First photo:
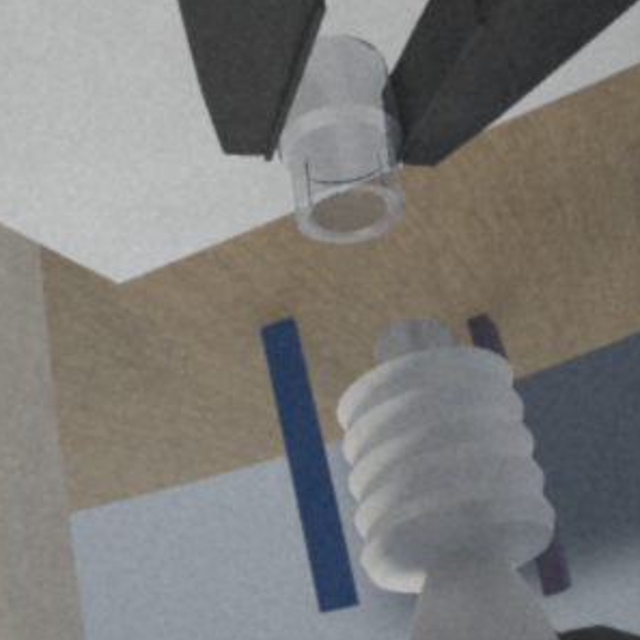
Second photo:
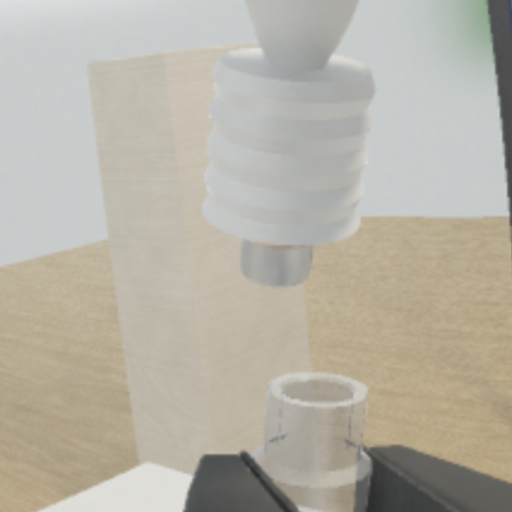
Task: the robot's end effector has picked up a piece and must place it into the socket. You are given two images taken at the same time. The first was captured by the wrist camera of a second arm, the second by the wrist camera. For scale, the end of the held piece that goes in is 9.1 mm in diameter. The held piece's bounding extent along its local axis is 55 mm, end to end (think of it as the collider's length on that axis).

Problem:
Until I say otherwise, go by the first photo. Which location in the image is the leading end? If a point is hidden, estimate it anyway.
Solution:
[411, 339]
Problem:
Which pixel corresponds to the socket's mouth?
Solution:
[350, 215]
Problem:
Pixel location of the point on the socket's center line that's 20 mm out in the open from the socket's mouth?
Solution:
[369, 367]
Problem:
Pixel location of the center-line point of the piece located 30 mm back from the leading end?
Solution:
[467, 582]
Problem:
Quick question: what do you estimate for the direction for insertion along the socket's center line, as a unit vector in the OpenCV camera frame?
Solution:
[-0.02, -0.82, 0.57]
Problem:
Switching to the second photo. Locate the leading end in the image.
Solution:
[274, 272]
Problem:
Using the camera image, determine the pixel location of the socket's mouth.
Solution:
[318, 388]
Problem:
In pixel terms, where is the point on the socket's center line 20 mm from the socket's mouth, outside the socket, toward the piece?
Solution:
[328, 242]
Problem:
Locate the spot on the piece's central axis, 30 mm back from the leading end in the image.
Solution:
[297, 44]
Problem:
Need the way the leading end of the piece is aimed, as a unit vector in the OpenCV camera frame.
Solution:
[-0.06, 0.98, 0.20]
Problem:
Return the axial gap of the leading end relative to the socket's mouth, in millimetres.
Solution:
15.6 mm
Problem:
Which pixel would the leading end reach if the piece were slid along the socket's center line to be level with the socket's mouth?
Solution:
[267, 384]
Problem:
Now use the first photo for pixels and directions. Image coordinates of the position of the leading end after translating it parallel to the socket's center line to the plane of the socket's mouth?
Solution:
[393, 226]
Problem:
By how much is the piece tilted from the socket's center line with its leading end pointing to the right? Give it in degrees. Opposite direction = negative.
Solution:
-4
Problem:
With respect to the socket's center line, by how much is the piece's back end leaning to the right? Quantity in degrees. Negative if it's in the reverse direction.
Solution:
4
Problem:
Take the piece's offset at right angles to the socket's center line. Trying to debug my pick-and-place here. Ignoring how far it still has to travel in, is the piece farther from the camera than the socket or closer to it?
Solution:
Farther
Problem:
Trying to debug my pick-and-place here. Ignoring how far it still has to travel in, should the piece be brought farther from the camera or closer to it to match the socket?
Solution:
Closer
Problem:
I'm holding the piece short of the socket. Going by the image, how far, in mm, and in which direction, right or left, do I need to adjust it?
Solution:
5.1 mm, left
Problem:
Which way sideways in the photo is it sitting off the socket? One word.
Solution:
right
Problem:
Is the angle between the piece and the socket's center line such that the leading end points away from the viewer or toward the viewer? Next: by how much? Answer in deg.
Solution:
away, 11°
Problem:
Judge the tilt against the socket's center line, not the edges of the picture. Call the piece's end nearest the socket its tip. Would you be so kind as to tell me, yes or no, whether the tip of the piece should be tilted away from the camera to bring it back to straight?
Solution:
No
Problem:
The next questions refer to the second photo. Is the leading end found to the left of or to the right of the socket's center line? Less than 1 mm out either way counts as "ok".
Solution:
left
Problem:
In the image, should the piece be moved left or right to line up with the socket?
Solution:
Right
